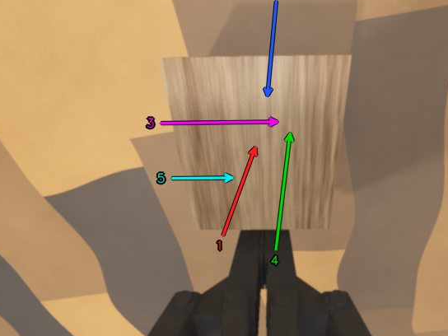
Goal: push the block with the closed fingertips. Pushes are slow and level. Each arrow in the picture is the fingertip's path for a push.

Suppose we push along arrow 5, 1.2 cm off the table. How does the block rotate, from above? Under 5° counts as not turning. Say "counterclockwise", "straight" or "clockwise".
counterclockwise

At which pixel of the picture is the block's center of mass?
[262, 133]

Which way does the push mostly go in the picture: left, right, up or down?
right
